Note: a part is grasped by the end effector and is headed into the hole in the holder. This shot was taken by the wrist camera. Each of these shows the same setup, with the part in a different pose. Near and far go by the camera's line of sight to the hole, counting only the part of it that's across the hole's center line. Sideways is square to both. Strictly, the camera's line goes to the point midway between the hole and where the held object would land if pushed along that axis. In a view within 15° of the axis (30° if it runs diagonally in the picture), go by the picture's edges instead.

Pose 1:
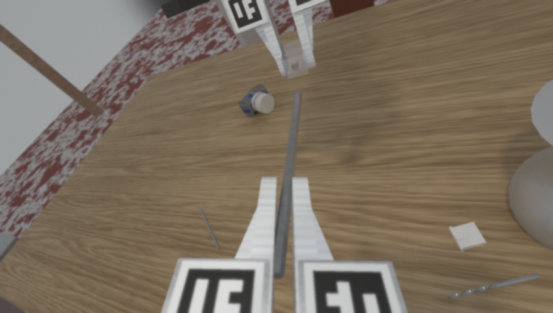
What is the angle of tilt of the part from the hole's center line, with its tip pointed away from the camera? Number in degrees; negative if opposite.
-2
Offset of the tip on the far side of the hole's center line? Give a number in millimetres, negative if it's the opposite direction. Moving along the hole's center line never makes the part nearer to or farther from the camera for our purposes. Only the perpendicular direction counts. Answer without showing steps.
2
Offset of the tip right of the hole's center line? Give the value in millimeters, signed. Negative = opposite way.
1
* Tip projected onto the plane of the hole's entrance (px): [296, 71]

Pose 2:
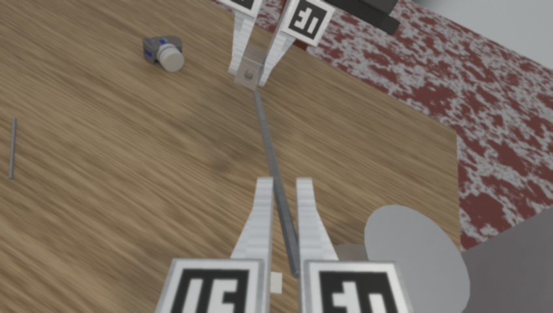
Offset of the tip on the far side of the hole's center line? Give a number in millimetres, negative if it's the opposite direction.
2
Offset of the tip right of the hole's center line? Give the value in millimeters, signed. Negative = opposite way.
4
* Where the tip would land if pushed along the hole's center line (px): [257, 83]

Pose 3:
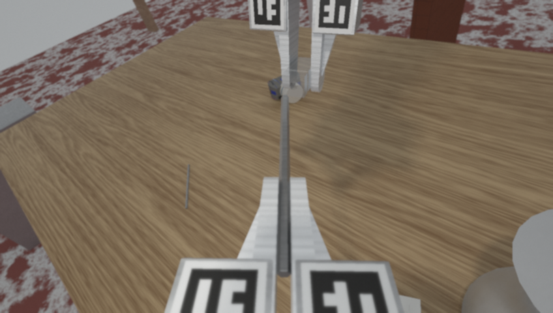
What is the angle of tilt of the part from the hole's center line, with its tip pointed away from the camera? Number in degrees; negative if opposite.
10
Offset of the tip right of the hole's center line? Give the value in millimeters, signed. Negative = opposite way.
0
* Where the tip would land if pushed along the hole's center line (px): [292, 86]

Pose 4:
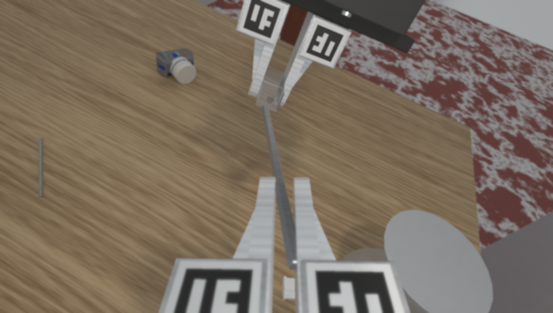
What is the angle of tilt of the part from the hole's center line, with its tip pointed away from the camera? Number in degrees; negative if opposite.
6
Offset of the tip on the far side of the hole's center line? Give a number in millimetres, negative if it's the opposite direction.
-1
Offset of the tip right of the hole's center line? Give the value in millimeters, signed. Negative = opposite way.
-2
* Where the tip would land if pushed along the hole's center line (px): [266, 97]

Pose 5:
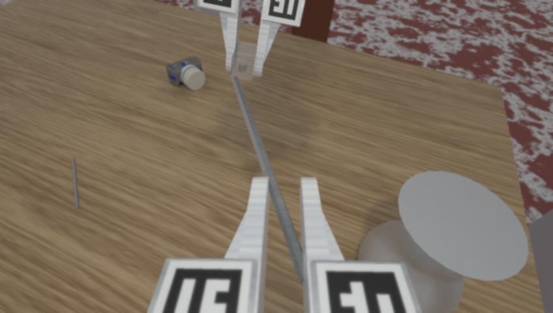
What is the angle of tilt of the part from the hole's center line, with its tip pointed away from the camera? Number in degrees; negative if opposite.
-4
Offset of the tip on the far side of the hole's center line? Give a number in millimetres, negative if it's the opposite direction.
-5
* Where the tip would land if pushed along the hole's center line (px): [242, 57]

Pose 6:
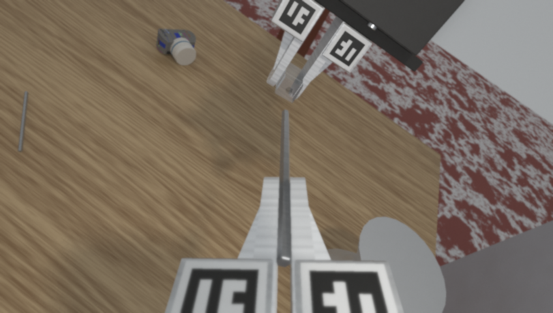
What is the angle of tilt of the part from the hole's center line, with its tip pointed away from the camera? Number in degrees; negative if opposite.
7
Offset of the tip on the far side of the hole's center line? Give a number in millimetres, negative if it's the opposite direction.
0
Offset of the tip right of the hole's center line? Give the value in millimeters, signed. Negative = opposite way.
-1
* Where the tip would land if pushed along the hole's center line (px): [286, 90]

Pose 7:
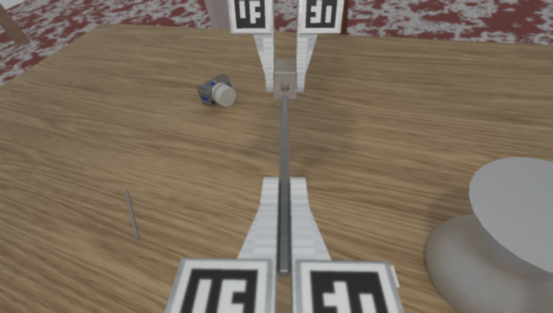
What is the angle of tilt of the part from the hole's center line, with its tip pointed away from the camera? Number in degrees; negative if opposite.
0
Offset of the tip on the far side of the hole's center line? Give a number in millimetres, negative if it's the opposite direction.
0
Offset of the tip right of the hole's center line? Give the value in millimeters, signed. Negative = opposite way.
0
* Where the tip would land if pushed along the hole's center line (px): [285, 88]

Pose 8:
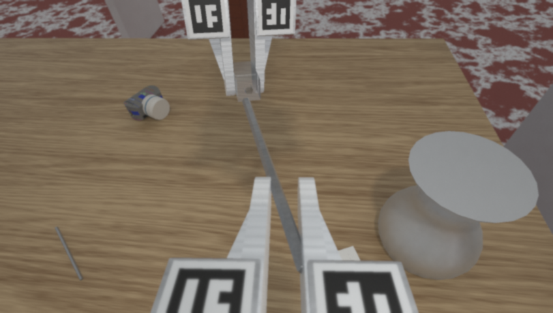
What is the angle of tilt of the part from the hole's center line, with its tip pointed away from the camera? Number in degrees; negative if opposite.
0
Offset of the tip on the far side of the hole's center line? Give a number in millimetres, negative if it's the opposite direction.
-1
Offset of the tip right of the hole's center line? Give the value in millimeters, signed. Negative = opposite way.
-3
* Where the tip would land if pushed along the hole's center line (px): [242, 90]
